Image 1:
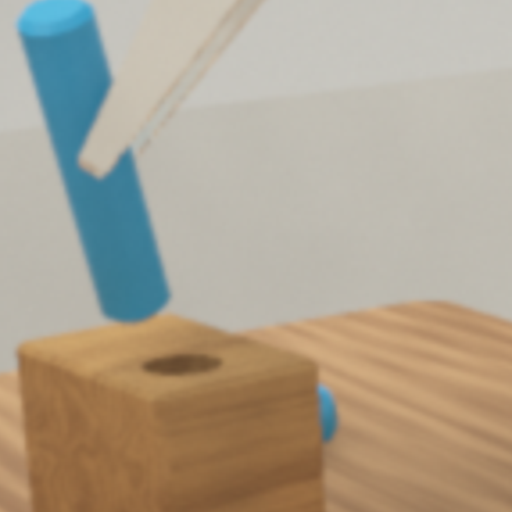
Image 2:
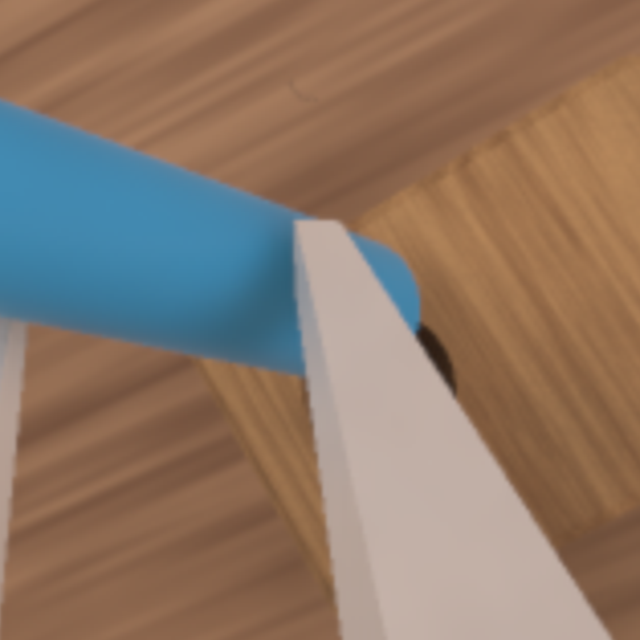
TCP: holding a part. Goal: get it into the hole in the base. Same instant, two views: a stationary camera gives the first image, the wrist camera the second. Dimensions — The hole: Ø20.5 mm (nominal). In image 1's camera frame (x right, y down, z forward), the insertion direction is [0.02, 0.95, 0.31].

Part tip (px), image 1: [137, 307]
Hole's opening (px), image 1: [182, 364]
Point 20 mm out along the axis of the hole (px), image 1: [176, 286]
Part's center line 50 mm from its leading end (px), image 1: [87, 130]
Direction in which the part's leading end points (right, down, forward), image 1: [0.12, 0.77, 0.62]
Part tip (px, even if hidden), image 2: [359, 313]
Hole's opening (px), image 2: [376, 385]
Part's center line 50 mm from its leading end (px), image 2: [107, 240]
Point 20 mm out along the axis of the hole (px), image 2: [352, 398]
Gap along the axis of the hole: 15.0 mm
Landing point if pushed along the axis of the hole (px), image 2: [377, 310]
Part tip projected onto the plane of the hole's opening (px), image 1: [142, 367]
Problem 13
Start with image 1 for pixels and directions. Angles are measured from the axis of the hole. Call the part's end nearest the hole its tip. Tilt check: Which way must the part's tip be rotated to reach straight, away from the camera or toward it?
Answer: The tip must be rotated 19° toward the camera.
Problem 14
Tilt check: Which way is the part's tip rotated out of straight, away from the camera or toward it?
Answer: The tip is rotated 19° away from the camera.
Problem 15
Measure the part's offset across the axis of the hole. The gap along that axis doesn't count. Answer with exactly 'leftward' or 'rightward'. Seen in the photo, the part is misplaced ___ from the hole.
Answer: leftward
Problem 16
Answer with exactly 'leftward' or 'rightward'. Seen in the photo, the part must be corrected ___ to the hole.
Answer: rightward
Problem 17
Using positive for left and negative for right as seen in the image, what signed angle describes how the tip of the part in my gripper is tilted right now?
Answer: -9°
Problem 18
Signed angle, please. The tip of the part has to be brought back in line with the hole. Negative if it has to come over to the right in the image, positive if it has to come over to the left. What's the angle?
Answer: 9°
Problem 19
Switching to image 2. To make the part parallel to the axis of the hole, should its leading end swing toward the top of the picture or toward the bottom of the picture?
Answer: Up
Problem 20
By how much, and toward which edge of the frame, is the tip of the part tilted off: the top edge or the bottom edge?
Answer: 9° toward the bottom edge
